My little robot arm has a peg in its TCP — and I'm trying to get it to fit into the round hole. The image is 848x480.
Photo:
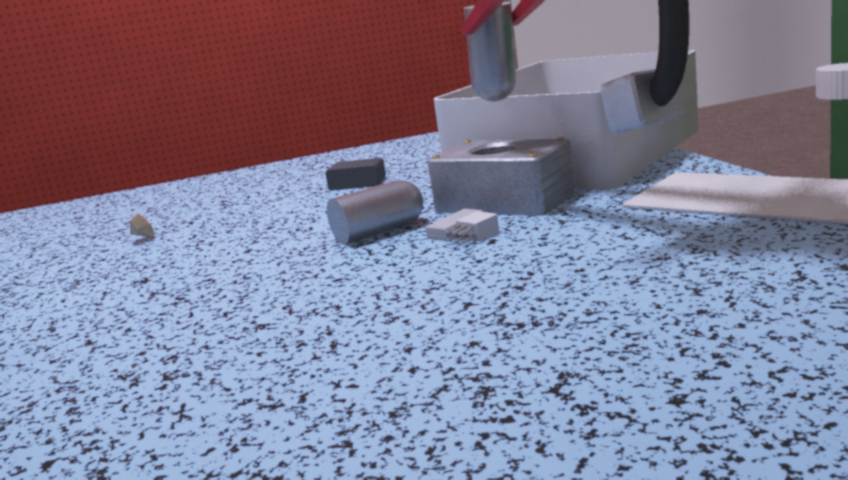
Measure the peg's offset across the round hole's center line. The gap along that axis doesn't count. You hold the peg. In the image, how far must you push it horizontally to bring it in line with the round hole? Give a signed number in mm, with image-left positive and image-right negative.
+4.9 mm

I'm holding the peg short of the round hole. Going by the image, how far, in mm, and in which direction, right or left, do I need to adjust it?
4.9 mm, left

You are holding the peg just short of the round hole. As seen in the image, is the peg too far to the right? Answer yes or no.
Yes

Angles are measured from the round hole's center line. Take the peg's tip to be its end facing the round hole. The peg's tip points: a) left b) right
a

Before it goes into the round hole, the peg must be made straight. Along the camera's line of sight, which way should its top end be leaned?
Away from the camera

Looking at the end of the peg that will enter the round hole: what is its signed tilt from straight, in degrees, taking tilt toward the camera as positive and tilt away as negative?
-2°
